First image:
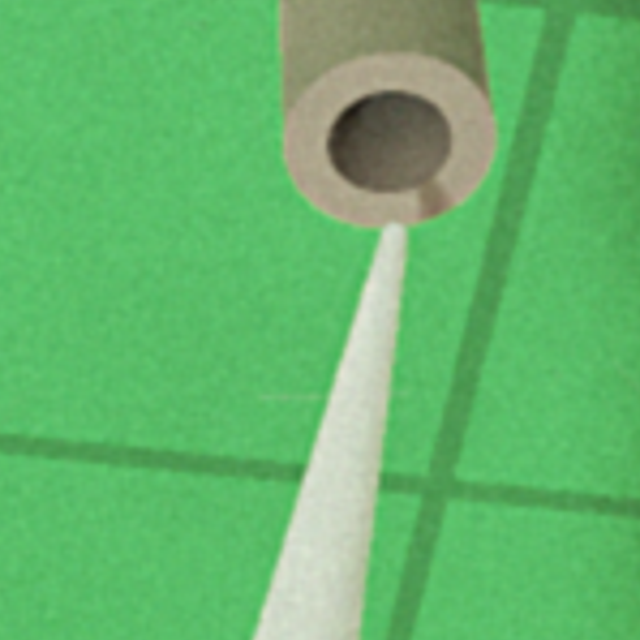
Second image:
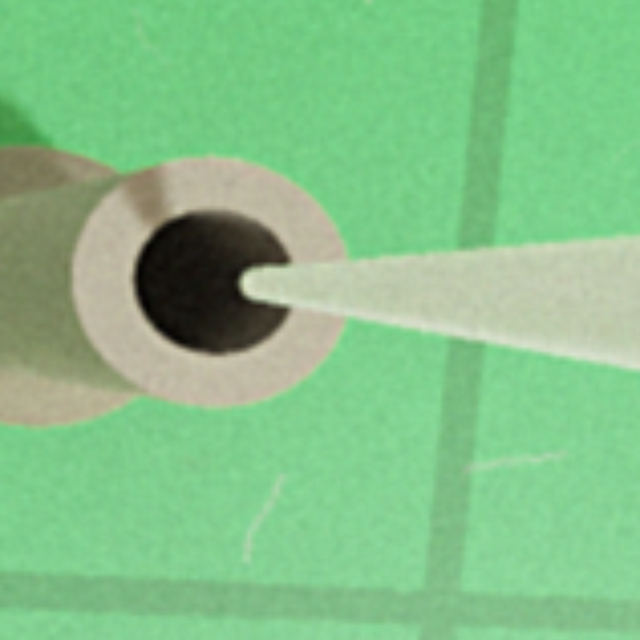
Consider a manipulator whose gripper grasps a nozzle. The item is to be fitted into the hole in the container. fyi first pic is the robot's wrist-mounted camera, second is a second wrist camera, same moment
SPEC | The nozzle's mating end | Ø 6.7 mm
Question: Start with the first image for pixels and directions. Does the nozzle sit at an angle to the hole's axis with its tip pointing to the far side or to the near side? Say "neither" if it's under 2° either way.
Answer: far side
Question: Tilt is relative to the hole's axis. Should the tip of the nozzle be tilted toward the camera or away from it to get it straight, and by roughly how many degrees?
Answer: Toward the camera, 3°
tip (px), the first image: (395, 234)
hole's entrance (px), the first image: (389, 142)
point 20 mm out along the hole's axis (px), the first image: (408, 366)
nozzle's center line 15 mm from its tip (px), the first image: (358, 404)
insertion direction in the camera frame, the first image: [0.04, -0.67, 0.74]
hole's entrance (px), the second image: (216, 282)
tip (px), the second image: (257, 283)
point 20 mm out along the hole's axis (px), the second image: (310, 279)
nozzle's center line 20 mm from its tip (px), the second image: (456, 293)
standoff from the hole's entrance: 0.88 cm
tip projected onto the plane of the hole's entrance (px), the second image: (218, 284)
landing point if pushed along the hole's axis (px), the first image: (387, 141)
